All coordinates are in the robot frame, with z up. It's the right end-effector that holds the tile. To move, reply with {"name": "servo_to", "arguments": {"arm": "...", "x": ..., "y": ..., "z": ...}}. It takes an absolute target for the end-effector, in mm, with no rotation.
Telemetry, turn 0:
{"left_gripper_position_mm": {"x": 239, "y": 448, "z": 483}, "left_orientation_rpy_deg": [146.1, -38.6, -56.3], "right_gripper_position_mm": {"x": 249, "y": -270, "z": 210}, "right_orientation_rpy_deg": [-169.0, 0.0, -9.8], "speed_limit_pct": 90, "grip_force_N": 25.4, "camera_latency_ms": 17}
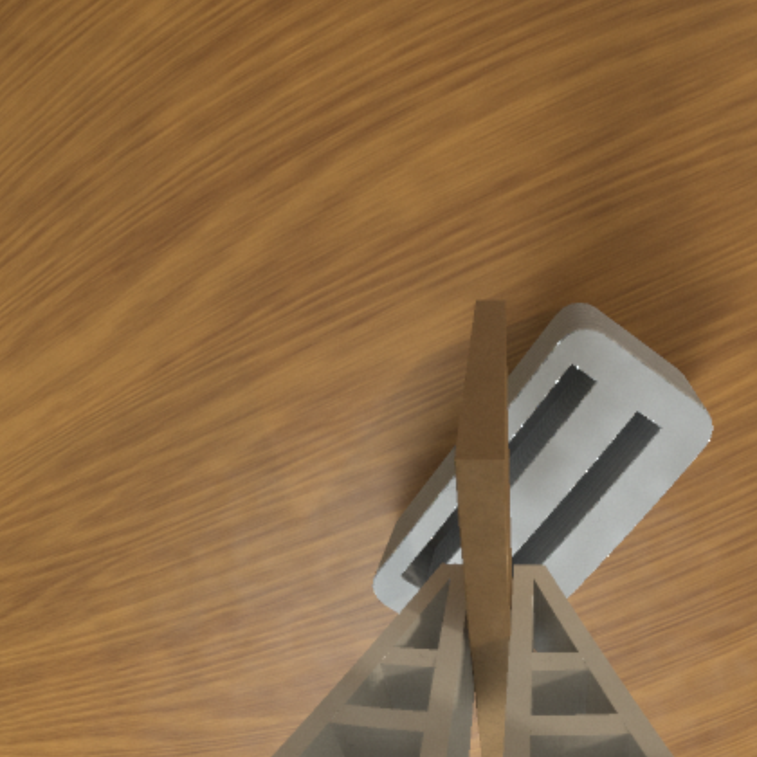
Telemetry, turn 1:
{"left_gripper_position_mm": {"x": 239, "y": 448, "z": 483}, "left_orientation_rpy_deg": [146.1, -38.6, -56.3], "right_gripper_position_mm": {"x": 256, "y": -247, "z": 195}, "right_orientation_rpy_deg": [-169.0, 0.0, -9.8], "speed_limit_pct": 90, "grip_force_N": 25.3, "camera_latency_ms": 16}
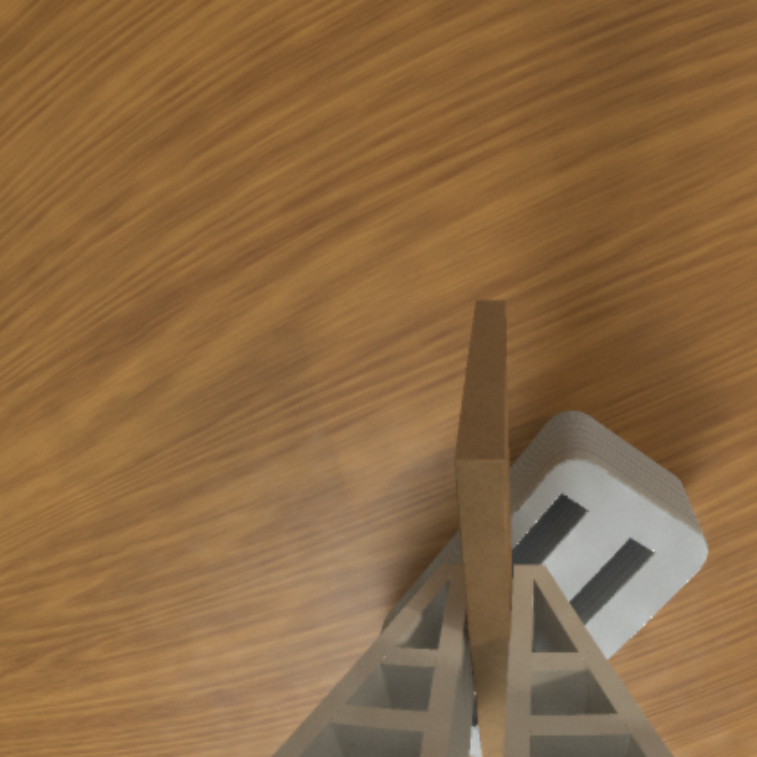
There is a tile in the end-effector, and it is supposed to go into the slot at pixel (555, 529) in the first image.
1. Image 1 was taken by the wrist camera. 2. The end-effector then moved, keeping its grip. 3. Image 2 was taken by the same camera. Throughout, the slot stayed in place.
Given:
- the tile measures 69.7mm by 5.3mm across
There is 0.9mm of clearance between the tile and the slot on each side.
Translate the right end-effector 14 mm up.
{"name": "servo_to", "arguments": {"arm": "right", "x": 256, "y": -247, "z": 209}}
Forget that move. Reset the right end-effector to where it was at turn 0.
{"name": "servo_to", "arguments": {"arm": "right", "x": 249, "y": -270, "z": 210}}
